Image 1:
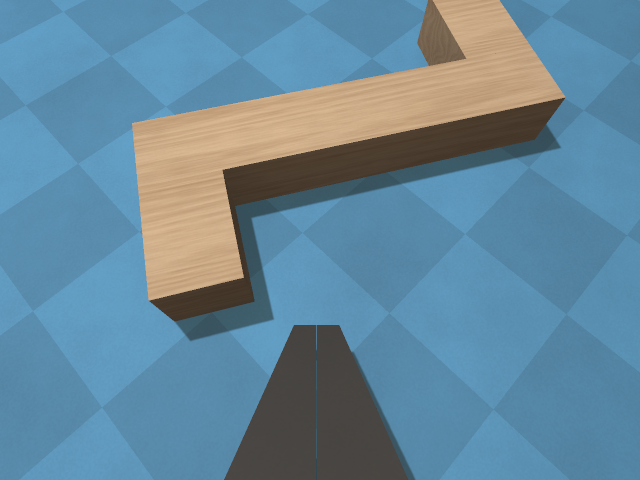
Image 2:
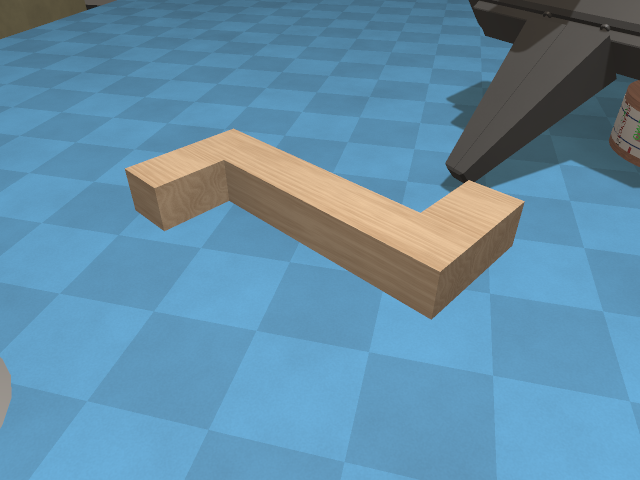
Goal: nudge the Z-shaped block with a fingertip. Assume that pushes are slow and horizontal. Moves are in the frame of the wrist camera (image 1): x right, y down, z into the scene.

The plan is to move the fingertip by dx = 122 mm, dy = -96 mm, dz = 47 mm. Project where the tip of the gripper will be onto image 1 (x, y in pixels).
(602, 86)

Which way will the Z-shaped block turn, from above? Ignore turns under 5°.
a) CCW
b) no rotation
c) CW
b
